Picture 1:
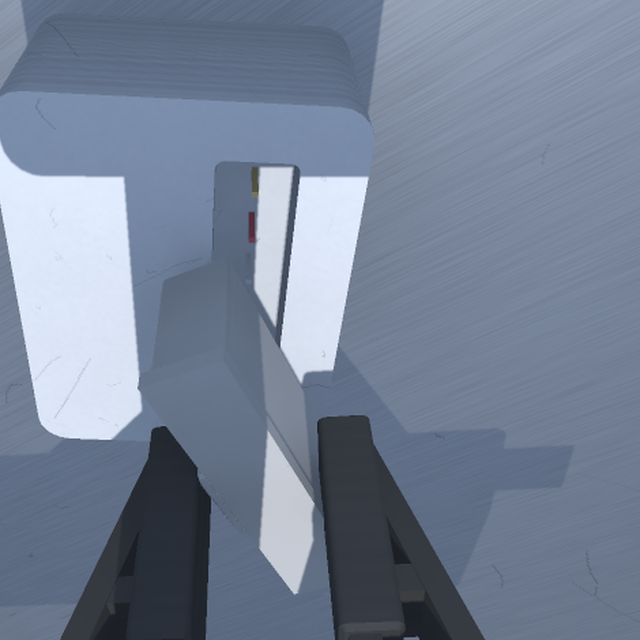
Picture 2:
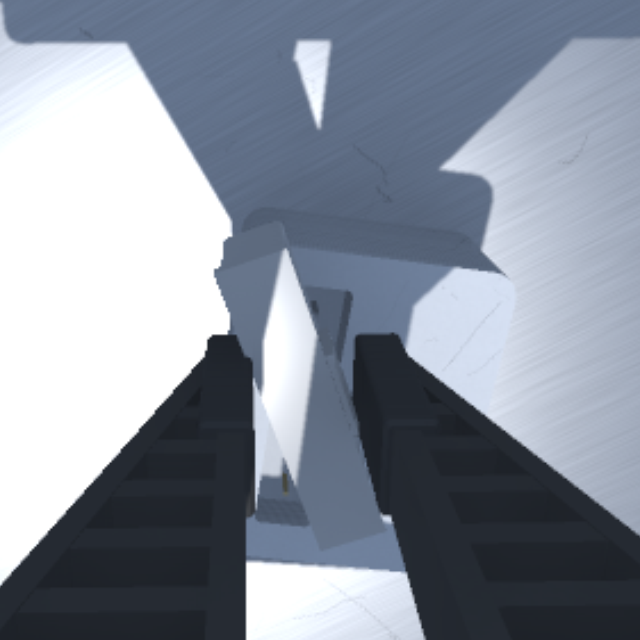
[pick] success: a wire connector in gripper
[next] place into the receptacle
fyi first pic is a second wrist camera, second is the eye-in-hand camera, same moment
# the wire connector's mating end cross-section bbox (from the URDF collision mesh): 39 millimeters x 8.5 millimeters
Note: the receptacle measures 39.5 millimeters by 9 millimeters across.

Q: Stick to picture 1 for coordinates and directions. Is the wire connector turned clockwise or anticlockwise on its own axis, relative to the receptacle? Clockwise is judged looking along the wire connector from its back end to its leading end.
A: Anticlockwise

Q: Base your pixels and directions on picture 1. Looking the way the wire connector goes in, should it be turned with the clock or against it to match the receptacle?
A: With it

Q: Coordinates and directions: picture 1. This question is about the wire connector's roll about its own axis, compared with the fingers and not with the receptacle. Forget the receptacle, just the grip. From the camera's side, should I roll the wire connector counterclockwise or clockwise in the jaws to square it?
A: clockwise

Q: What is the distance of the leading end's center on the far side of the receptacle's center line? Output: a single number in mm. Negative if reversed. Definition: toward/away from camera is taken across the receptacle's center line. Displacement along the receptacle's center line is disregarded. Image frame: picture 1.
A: 10

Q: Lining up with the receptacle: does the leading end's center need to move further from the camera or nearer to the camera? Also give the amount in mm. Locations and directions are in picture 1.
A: 10 mm nearer

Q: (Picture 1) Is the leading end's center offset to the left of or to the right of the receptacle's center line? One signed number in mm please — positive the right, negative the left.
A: 2

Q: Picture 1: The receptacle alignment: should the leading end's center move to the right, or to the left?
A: Left
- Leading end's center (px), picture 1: (261, 380)
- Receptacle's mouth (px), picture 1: (247, 309)
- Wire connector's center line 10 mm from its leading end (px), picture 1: (263, 441)
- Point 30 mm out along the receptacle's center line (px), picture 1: (248, 521)
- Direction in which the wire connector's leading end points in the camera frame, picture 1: [0.01, -0.64, 0.77]
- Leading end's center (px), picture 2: (296, 354)
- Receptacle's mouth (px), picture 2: (301, 412)
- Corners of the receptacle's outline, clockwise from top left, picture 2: (291, 283), (354, 291), (310, 527), (253, 521)
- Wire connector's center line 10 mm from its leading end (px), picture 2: (300, 384)
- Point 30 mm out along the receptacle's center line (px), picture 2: (317, 528)
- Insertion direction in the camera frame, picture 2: [-0.01, -0.35, 0.93]
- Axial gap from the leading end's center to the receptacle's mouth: 2 mm
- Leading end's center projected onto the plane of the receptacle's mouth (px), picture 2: (295, 349)
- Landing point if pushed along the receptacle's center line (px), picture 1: (261, 369)

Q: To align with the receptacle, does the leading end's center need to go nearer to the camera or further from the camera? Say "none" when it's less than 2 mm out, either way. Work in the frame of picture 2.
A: Further

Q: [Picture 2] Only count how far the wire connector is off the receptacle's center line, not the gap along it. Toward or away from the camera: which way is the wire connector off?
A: Toward the camera
